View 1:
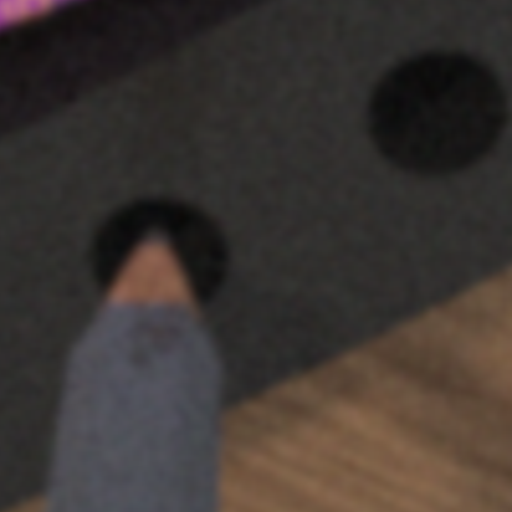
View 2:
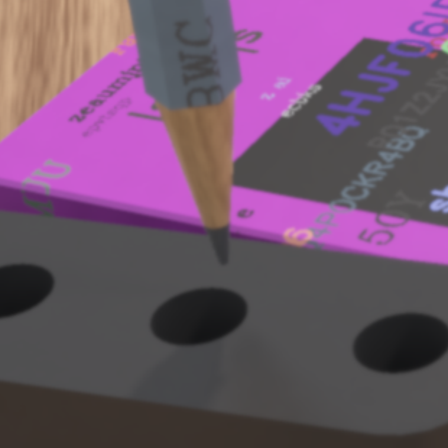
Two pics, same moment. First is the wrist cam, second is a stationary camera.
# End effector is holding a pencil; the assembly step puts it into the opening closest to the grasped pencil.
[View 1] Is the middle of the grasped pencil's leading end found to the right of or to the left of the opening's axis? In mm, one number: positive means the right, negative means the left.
-0.4

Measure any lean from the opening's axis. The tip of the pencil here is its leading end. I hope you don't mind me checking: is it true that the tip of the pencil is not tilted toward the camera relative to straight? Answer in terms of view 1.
Yes

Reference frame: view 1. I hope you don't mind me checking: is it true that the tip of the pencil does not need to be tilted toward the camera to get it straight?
No

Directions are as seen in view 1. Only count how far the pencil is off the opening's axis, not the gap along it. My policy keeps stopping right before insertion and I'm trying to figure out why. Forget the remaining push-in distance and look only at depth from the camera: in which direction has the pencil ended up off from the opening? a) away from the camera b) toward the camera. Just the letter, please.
b

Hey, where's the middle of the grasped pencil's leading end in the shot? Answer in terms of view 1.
(156, 235)

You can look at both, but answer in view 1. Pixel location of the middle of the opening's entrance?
(159, 258)

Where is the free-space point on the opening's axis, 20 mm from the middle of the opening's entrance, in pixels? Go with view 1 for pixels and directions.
(148, 386)

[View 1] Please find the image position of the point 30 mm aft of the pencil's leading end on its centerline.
(140, 422)

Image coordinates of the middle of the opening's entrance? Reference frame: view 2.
(199, 316)

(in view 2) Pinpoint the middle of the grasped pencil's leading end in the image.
(223, 262)

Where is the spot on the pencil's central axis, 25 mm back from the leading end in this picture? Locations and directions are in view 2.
(188, 52)

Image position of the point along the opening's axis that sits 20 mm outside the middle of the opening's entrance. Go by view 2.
(160, 156)

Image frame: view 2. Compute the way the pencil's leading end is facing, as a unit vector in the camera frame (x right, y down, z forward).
[0.02, 0.83, 0.56]

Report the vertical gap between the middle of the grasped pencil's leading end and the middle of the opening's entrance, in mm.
4.7 mm

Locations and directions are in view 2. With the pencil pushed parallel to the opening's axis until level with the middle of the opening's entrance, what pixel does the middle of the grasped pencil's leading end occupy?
(231, 298)

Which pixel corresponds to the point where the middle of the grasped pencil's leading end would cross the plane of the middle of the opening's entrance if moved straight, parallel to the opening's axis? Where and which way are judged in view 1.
(158, 208)

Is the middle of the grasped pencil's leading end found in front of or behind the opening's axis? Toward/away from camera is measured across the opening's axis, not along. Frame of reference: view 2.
Behind

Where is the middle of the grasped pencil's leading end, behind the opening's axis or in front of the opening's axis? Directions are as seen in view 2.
Behind
